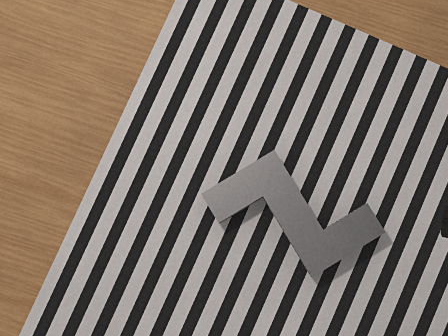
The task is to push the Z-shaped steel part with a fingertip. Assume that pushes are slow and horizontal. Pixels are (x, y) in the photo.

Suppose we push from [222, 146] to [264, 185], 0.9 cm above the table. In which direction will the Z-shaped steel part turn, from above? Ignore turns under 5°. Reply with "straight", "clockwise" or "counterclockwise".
straight
